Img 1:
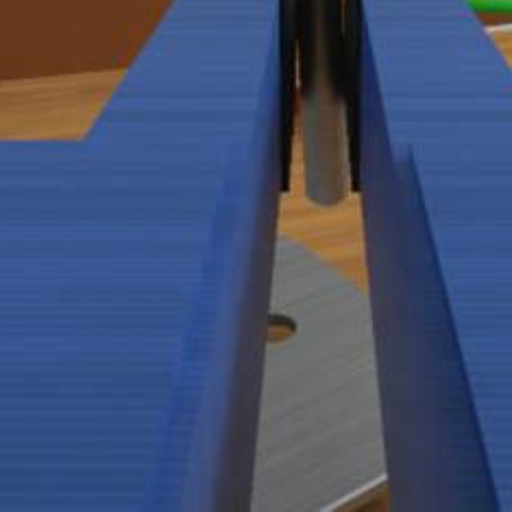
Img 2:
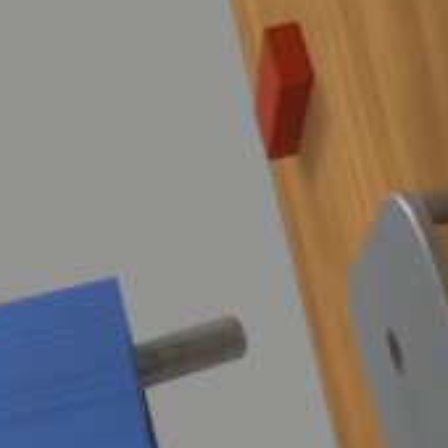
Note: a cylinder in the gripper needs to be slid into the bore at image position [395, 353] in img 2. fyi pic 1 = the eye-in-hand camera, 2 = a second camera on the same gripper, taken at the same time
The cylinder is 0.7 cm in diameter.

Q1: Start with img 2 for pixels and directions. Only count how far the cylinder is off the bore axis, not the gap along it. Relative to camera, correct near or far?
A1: Far
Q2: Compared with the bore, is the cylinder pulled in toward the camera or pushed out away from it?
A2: Pulled in
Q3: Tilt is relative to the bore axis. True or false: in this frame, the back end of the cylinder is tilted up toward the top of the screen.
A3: False
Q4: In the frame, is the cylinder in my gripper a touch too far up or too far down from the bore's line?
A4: up
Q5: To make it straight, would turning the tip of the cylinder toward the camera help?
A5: Yes
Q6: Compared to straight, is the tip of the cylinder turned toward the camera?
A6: No
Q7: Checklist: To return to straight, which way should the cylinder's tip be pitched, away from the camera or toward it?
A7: The tip should be pitched 5° toward the camera.
